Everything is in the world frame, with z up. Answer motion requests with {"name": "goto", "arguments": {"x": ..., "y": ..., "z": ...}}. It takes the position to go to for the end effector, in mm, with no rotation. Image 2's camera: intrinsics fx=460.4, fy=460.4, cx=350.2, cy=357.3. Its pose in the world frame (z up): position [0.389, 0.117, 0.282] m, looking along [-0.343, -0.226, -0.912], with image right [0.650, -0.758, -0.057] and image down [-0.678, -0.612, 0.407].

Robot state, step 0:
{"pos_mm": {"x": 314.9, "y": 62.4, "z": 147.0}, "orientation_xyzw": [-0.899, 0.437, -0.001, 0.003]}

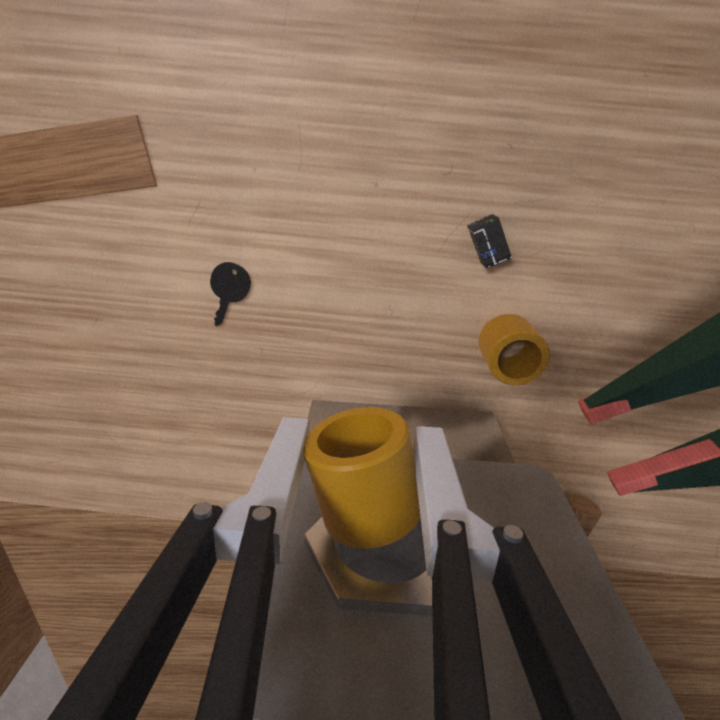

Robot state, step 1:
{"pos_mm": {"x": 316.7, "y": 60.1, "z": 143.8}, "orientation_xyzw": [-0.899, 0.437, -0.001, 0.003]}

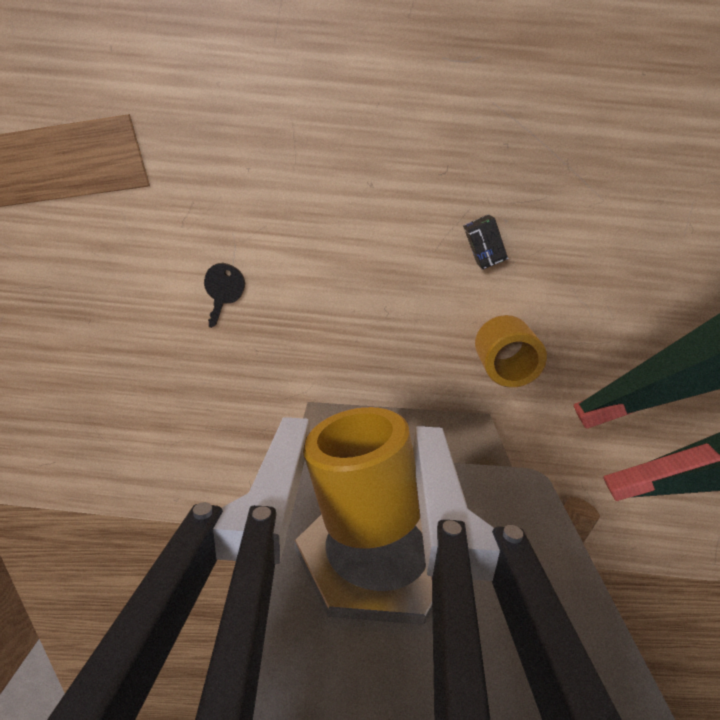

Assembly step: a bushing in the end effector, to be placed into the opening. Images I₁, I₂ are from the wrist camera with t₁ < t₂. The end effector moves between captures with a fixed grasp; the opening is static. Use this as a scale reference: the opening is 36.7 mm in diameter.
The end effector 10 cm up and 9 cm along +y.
{"name": "goto", "arguments": {"x": 316.7, "y": 150.1, "z": 243.8}}

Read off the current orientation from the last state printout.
[-0.899, 0.437, -0.001, 0.003]
